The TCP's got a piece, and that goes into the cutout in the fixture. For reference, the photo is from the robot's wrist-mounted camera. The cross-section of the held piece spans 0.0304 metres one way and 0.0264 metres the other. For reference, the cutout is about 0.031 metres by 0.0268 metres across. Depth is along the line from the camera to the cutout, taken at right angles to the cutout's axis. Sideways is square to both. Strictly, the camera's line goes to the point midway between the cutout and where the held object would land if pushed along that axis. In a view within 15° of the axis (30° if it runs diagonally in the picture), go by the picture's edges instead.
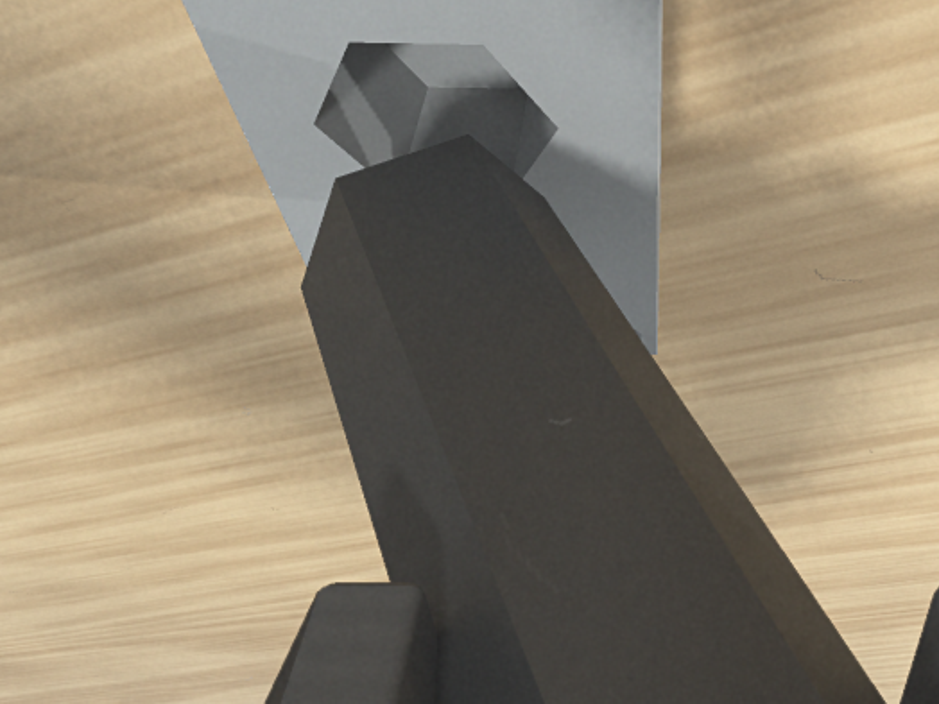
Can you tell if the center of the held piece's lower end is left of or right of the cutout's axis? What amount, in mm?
2.5 mm right

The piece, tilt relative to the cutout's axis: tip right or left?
Left

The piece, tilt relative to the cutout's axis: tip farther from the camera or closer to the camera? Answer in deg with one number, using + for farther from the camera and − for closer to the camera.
+19

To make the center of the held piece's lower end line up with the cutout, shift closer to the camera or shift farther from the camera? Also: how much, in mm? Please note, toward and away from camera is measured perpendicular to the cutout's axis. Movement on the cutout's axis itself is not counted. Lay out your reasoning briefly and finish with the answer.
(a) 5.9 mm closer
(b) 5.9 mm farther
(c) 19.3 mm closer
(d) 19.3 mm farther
Tip at (428, 239), cutout at (436, 126)
Gap along the axis ≈ 13.2 mm
Pushed straight in, it lands at (447, 161)
Its miss has a component of 31.1 px farther from the camera
Scale that way ≈ 5.24 px/mm
Offset = 31.1 / 5.24 = 5.9 mm
Answer: a
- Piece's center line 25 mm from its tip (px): (499, 385)
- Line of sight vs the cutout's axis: 46 degrees
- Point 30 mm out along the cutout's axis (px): (382, 328)
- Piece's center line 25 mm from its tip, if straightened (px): (381, 431)
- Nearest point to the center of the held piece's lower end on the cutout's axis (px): (415, 205)
